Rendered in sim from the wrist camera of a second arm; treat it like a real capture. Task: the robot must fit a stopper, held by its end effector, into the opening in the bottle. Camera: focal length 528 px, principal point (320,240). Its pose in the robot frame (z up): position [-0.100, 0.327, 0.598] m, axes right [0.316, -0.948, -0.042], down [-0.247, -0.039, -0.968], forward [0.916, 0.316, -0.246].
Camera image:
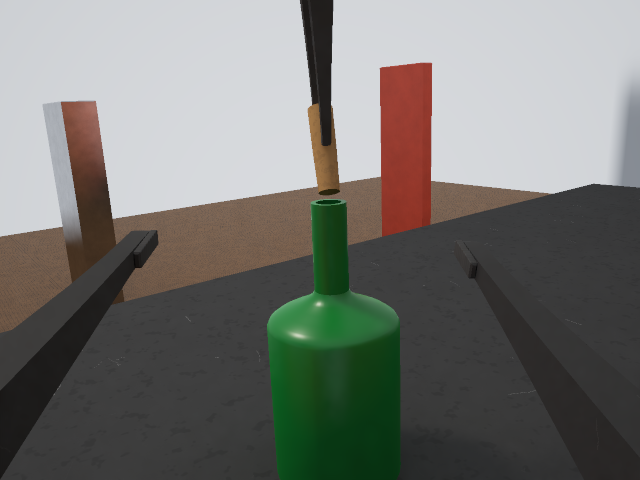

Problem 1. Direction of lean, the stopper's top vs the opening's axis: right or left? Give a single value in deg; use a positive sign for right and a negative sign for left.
-4
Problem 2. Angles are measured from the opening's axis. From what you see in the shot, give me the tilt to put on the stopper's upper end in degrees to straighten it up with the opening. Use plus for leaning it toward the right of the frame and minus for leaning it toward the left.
4°
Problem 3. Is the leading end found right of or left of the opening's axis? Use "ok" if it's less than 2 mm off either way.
ok
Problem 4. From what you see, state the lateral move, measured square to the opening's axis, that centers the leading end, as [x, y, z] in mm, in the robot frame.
[-1.5, 0.1, 0.0]
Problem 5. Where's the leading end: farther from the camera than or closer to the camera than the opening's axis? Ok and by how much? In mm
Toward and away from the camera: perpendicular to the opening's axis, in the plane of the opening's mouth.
Hard to tell from this view: probably between 8.0 mm closer and 4.0 mm farther. I'd look again from closer, or from another side.
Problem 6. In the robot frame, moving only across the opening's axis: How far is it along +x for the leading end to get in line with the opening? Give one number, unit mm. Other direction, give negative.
-1.5
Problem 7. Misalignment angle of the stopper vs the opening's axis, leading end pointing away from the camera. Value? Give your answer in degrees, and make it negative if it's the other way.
-26
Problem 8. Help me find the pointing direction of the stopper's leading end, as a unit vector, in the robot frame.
[-0.39, -0.20, -0.90]
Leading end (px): (329,192)
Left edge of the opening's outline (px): (315,202)
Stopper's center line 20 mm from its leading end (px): (324,152)
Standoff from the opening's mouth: 4.5 mm
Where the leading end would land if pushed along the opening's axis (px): (329,201)
